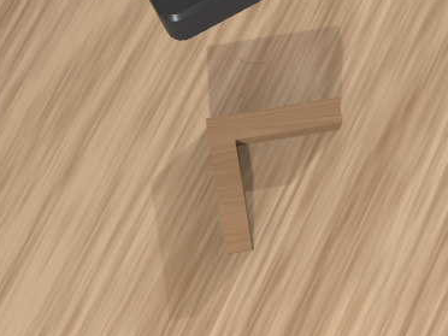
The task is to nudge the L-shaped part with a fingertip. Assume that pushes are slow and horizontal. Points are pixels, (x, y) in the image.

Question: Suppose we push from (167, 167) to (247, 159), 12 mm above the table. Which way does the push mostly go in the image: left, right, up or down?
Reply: right

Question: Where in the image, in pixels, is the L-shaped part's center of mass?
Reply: (255, 156)

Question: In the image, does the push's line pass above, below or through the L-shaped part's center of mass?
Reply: Through it

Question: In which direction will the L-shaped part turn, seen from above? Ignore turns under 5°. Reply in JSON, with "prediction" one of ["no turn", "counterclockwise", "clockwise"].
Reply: {"prediction": "no turn"}
